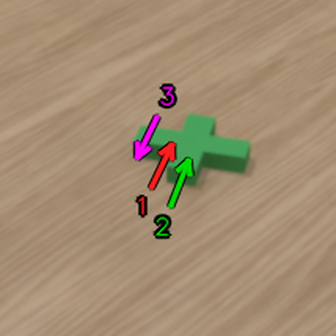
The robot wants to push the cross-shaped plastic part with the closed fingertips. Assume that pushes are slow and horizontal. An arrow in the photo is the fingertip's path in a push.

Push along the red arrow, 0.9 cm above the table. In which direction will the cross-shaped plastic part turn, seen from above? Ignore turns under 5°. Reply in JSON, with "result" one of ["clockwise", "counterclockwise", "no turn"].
{"result": "clockwise"}

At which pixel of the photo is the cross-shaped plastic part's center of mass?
[191, 149]
